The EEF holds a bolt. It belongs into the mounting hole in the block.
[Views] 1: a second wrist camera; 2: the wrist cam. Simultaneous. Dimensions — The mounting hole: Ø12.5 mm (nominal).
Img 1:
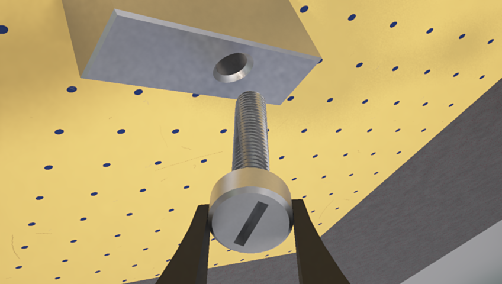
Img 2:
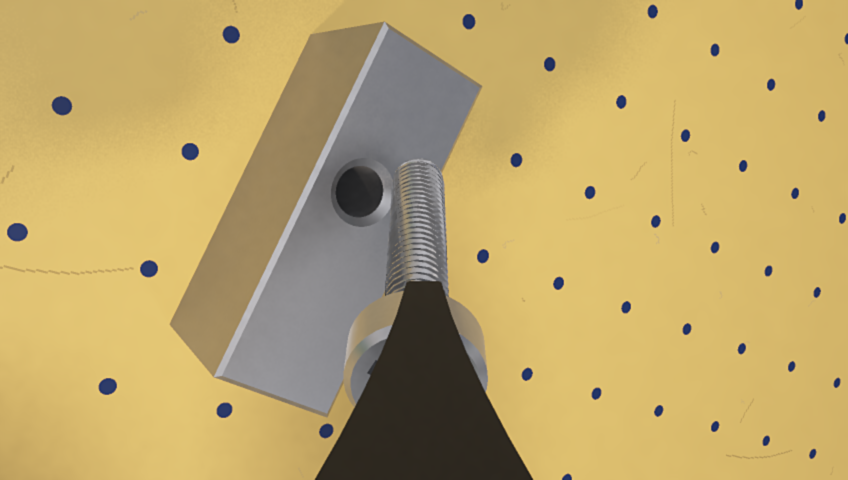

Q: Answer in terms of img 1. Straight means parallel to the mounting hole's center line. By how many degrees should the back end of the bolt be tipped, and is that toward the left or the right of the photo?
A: 10°, toward the right.
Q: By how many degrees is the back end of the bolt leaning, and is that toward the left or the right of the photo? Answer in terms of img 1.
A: 10°, toward the left.
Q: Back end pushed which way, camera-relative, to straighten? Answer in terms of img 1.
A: Away from the camera.
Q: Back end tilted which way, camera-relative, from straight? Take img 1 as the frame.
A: Toward the camera.
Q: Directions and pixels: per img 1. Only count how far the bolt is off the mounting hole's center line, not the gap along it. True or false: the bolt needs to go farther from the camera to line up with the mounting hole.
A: False
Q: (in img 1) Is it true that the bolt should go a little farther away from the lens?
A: No
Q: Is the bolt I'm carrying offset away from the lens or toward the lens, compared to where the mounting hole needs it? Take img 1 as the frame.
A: It's offset away from the lens.
